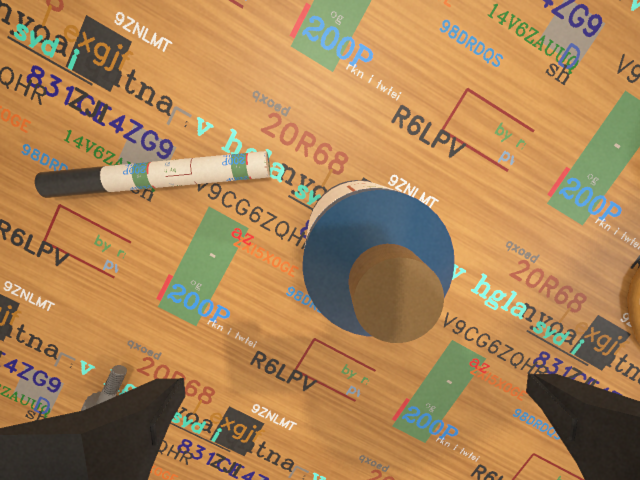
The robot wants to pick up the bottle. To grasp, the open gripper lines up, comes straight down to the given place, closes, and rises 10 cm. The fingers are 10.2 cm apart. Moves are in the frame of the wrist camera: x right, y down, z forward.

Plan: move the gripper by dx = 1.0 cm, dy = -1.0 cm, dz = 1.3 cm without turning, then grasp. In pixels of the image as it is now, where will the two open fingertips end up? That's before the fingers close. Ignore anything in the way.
(228, 342) and (533, 338)

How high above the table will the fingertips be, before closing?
12.6 cm

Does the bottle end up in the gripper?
No.

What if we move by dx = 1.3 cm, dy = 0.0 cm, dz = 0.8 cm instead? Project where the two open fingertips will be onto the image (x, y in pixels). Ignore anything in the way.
(235, 376) and (553, 372)

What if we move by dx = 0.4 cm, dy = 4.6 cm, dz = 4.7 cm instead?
(235, 450) and (473, 447)

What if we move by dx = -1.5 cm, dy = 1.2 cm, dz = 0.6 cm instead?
(144, 418) and (468, 414)

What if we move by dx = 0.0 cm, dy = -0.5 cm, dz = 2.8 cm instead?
(212, 342) and (483, 338)
